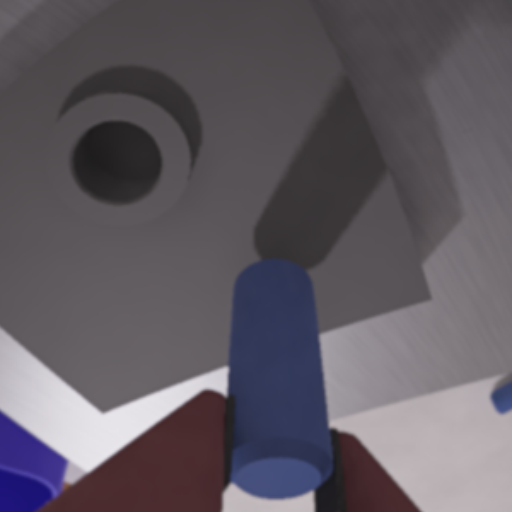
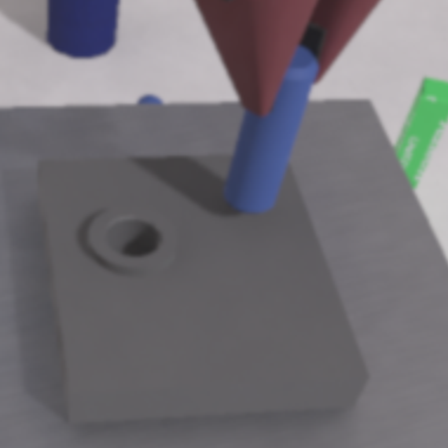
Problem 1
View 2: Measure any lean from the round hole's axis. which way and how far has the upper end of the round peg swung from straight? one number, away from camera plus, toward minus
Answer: +2°

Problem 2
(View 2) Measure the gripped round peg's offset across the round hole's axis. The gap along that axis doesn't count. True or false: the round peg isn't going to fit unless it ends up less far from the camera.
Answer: True

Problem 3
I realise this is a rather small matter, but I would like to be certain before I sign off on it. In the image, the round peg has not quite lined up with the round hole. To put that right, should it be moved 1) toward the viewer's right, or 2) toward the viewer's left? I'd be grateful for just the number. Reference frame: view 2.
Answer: 2

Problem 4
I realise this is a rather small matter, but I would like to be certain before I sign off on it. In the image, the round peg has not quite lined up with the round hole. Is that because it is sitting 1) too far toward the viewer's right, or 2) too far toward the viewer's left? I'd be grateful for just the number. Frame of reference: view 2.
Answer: 1

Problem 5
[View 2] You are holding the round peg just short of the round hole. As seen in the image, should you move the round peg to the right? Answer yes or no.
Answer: No
